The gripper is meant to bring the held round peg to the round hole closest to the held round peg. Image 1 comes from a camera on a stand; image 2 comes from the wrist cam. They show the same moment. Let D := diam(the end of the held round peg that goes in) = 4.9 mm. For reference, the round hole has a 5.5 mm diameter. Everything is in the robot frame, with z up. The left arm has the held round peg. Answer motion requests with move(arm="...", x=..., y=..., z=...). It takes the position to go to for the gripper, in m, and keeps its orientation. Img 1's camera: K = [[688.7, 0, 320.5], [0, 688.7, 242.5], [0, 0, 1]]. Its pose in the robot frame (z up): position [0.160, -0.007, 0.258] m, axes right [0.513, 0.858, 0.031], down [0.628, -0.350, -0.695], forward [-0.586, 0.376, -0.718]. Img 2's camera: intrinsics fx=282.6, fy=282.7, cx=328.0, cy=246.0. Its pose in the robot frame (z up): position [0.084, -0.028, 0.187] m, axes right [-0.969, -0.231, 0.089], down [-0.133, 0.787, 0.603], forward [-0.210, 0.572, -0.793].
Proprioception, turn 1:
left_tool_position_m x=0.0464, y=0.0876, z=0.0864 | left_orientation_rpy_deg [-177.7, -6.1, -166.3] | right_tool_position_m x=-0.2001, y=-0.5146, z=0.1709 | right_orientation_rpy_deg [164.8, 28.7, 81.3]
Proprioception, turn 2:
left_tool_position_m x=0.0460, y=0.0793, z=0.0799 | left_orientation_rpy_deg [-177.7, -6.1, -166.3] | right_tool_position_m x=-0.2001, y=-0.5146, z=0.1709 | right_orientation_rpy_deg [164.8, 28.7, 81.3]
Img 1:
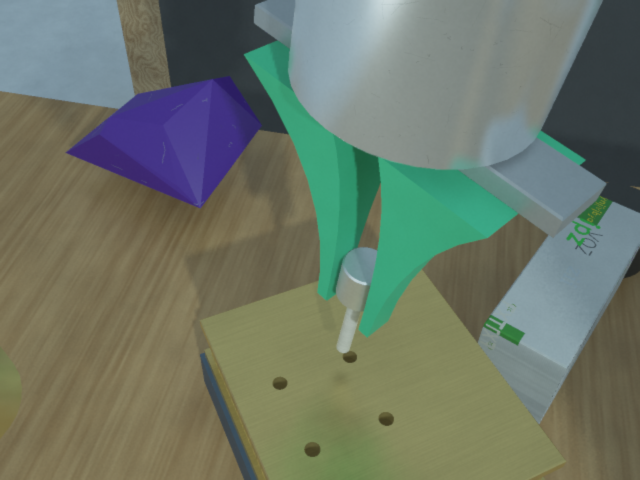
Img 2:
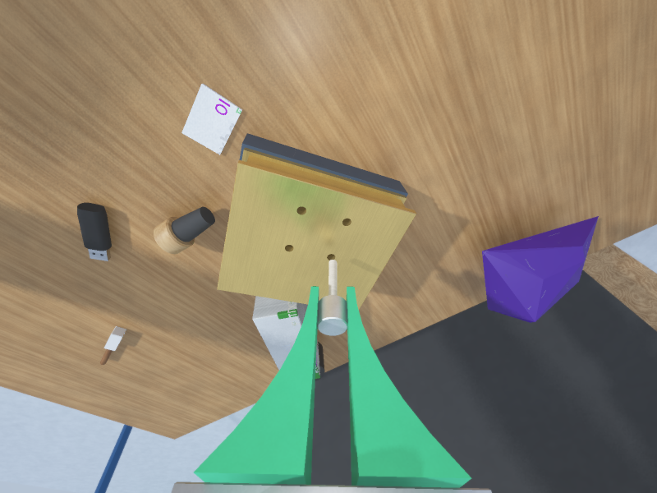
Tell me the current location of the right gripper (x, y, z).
x=-0.2001, y=-0.5146, z=0.1709
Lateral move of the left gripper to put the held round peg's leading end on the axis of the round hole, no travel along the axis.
move(arm="left", x=0.0451, y=0.0835, z=0.0799)
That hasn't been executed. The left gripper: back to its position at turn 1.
move(arm="left", x=0.0464, y=0.0876, z=0.0864)
